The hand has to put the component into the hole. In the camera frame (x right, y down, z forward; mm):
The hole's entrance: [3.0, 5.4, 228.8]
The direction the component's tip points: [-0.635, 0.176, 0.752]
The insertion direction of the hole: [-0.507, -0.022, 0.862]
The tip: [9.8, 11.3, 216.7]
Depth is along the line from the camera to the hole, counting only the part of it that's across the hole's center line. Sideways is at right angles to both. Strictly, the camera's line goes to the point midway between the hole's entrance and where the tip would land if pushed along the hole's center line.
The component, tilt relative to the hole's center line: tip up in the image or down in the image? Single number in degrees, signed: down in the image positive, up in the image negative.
+12

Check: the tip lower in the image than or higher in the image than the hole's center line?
Lower

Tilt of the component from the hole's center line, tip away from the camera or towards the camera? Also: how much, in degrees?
Towards, 8 degrees
